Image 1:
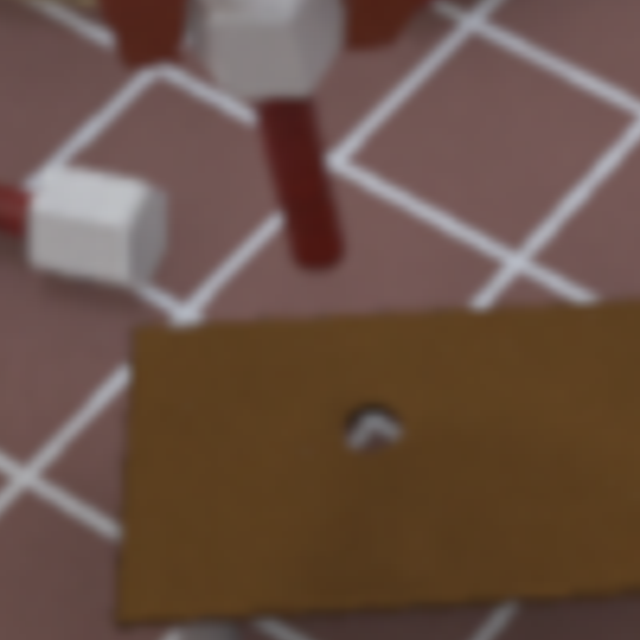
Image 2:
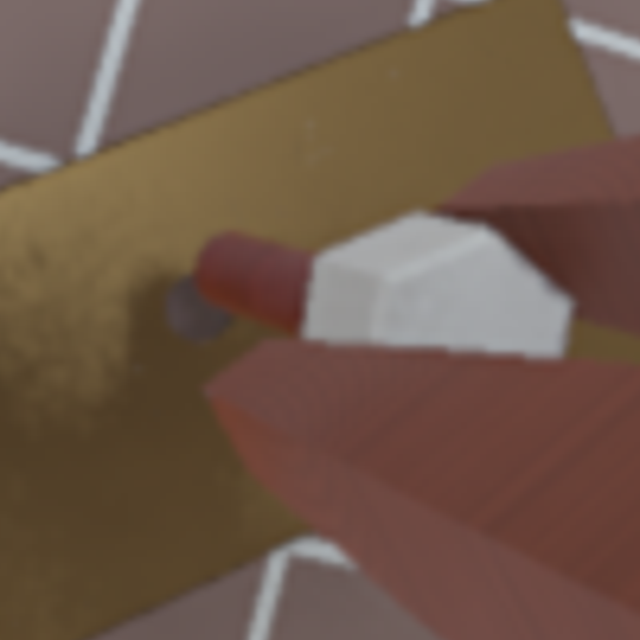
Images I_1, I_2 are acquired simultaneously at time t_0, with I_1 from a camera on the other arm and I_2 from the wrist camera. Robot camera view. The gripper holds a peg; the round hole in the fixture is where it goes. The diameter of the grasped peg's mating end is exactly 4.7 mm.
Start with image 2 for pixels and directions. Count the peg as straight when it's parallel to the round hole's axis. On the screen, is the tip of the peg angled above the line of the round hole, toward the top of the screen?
Yes
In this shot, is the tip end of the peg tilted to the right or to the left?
It's tilted to the left.
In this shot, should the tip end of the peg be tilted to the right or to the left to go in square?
It should be tilted to the right.
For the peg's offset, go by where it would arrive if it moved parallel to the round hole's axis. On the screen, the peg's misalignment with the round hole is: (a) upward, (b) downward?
(a) upward
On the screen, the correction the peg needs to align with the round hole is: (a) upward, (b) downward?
(b) downward
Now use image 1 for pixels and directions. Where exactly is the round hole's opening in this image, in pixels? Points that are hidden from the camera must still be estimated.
[372, 426]
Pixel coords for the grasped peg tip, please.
[318, 248]
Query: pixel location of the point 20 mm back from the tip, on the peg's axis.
[284, 107]
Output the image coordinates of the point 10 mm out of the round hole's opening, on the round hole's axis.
[357, 358]
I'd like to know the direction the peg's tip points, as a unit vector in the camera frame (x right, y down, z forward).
[-0.05, 0.41, 0.91]
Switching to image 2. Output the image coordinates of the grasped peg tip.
[230, 269]
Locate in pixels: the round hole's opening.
[201, 306]
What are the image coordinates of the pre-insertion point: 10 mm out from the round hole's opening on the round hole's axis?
[234, 305]
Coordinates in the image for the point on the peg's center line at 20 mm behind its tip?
[341, 306]
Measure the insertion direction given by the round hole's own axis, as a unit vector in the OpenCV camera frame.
[-0.35, 0.10, 0.93]
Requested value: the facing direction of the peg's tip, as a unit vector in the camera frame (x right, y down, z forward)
[-0.40, -0.01, 0.91]
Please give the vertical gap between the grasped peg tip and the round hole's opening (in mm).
20.9 mm
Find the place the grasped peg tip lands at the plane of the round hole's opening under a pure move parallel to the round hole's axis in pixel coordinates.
[161, 275]
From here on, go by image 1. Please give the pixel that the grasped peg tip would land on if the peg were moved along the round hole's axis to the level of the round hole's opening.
[351, 399]
